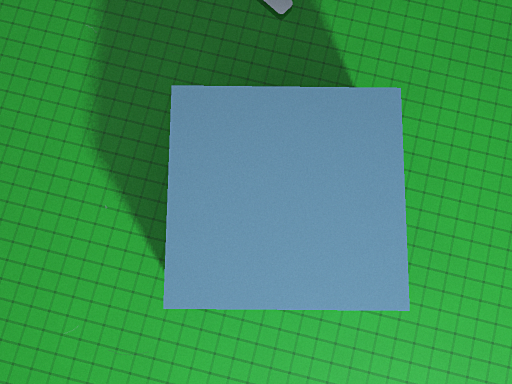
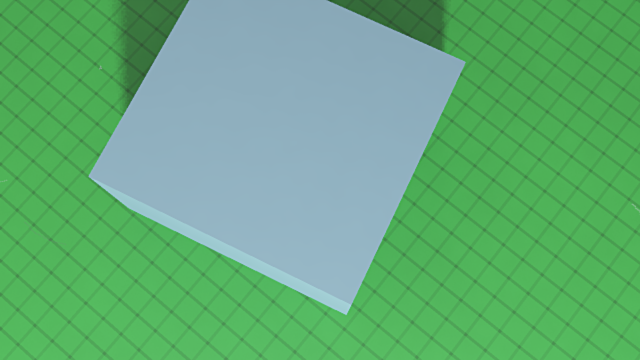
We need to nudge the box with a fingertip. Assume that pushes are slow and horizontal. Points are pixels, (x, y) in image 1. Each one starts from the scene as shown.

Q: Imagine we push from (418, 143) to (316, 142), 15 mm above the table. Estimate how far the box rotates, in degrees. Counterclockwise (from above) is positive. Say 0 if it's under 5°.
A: 18

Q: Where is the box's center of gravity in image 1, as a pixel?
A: (282, 203)

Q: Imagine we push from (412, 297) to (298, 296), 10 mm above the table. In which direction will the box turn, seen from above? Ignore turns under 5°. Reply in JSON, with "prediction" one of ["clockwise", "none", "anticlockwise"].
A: {"prediction": "clockwise"}

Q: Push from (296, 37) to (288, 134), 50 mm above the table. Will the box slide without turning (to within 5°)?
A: Yes.

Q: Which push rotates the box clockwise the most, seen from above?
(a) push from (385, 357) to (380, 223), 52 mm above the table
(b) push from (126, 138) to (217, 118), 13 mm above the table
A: (b)
